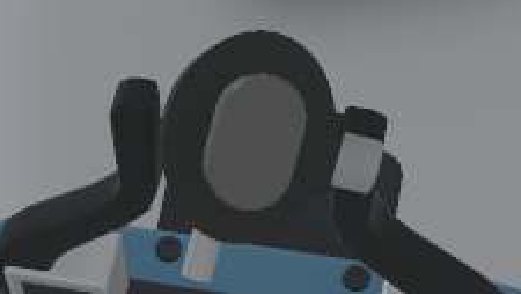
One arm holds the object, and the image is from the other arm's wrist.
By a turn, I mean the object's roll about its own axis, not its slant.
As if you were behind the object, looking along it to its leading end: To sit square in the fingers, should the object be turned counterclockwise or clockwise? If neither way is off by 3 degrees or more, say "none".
Clockwise
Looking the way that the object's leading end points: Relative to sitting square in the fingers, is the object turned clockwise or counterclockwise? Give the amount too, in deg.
Counterclockwise, 6.6 degrees
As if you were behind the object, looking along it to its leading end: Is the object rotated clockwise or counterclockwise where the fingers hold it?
Counterclockwise
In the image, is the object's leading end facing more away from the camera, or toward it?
Toward
